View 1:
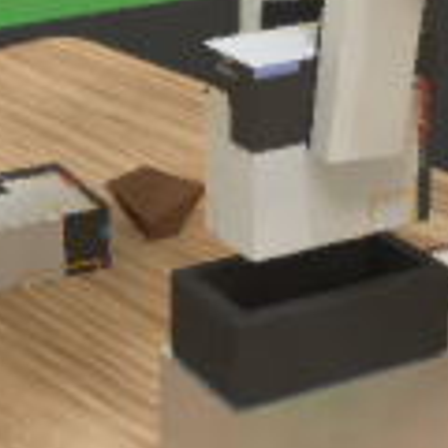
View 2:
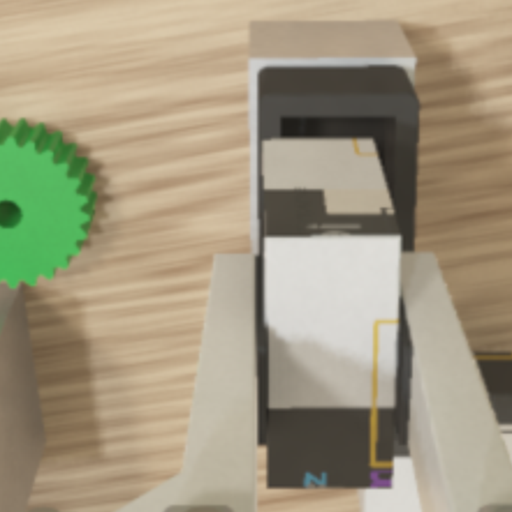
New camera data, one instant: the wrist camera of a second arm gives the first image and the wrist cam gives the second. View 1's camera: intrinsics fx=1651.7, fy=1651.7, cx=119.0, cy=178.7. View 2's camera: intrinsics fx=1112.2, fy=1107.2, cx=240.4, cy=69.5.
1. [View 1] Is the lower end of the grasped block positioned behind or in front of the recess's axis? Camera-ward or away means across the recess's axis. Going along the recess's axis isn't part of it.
in front
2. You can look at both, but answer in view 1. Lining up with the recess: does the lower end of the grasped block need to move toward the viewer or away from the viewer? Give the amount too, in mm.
away, 3.8 mm
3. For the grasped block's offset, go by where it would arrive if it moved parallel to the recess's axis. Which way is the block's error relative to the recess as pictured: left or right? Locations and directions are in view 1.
Right
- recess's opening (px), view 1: (310, 269)
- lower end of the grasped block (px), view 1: (317, 225)
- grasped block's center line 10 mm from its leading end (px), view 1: (318, 172)
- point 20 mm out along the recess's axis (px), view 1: (311, 166)
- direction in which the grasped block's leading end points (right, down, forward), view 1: [0.03, 0.93, 0.36]
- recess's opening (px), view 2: (336, 225)
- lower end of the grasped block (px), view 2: (316, 247)
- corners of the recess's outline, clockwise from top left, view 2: (280, 116), (396, 115), (390, 328), (280, 328)
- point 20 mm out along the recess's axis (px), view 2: (346, 282)
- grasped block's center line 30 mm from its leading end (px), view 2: (329, 349)
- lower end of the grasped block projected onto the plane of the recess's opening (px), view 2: (313, 220)
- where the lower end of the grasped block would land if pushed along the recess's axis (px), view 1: (317, 278)
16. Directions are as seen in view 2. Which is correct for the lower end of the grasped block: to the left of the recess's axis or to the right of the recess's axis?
left
